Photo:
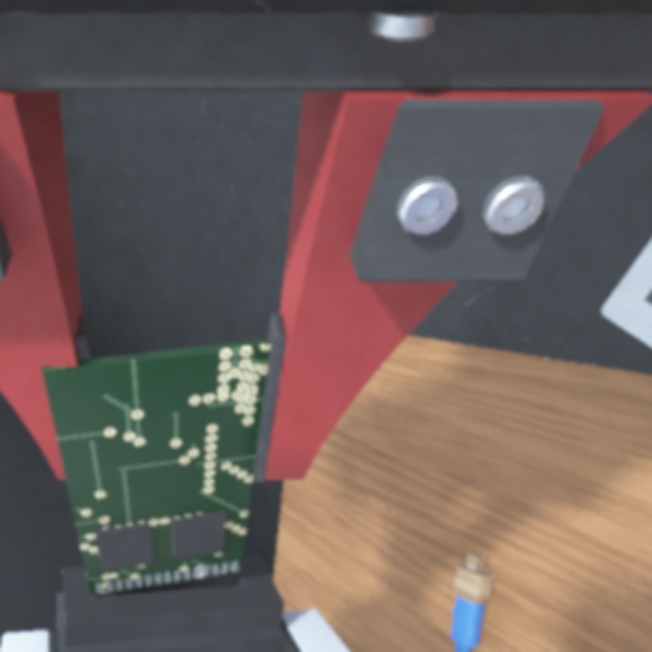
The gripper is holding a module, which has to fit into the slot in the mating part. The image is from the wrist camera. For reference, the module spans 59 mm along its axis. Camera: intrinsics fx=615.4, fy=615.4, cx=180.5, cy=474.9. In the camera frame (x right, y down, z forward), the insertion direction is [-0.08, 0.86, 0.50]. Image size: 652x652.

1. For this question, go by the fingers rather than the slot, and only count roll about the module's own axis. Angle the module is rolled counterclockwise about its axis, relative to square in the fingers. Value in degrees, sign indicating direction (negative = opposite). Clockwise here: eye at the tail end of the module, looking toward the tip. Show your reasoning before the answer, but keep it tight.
Across its tip, its midline runs from (90, 591) to (238, 568)
Square in the fingers, that would run from (90, 579) to (240, 579)
So it's rolled about 10° counterclockwise
Answer: 10
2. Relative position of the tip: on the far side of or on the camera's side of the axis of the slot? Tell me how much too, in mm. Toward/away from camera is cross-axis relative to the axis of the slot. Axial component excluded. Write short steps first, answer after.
Tip at (165, 579), slot at (171, 585)
Gap along the axis ≈ 5.3 mm
Pushed straight in, it lands at (164, 599)
Its miss has a component of 14.0 px towards the camera
Scale that way ≈ 3.08 px/mm
Offset = 14.0 / 3.08 = 4.5 mm
Answer: 4.5 mm to the camera's side
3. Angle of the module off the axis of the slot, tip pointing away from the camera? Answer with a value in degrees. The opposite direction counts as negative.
19
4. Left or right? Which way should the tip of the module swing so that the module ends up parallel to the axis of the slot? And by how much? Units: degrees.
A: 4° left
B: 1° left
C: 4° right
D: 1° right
A
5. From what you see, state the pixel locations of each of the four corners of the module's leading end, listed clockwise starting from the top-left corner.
(90, 588), (237, 565), (239, 571), (91, 595)
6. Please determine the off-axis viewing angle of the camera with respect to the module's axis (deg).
31
